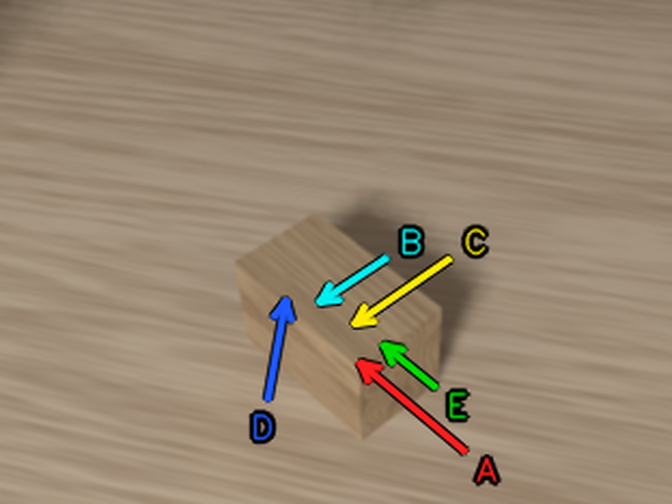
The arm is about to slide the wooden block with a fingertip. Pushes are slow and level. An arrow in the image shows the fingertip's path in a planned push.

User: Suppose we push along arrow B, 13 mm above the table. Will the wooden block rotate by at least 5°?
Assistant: Yes
